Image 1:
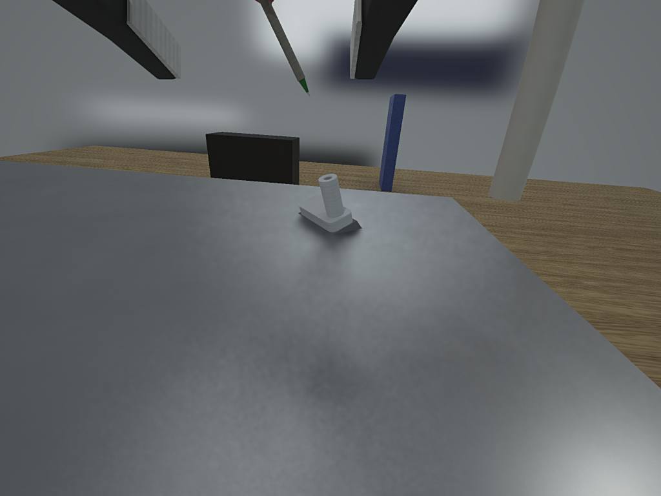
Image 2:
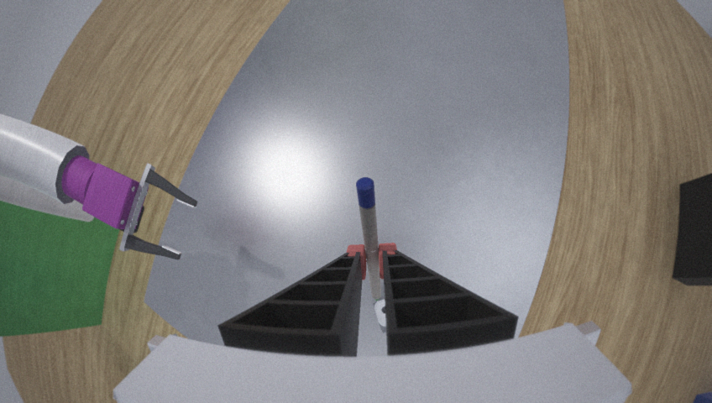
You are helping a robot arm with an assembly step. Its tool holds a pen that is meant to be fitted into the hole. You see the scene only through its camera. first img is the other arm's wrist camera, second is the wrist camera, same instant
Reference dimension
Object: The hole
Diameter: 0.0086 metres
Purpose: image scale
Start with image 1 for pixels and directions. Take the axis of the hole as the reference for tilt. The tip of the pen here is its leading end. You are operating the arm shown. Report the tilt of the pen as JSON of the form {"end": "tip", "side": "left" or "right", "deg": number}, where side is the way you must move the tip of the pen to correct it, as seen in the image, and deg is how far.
{"end": "tip", "side": "left", "deg": 14}
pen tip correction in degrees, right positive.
-14
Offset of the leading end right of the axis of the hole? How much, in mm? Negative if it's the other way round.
0
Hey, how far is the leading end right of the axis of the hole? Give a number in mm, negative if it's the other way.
0
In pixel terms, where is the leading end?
(309,96)
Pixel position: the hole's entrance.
(327,177)
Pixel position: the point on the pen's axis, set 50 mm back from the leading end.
(279,33)
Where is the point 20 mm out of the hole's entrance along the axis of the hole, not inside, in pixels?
(323,159)
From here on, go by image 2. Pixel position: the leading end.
(377,301)
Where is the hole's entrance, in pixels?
(385,309)
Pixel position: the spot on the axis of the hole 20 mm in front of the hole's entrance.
(383,308)
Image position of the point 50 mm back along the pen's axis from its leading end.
(374,274)
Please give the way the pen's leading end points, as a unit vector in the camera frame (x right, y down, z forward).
[0.07, 0.68, 0.73]
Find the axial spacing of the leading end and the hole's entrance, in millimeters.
78 mm
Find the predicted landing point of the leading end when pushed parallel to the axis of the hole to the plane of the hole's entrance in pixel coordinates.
(385,309)
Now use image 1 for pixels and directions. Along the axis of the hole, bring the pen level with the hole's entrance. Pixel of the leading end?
(327,177)
